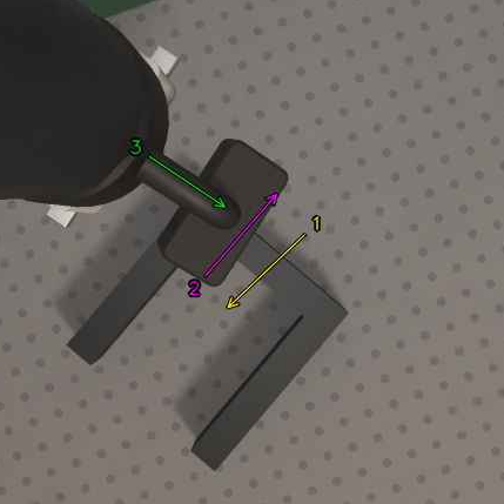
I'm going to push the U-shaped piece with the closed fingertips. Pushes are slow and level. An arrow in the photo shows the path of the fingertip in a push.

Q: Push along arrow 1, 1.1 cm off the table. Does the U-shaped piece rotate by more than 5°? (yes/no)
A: no
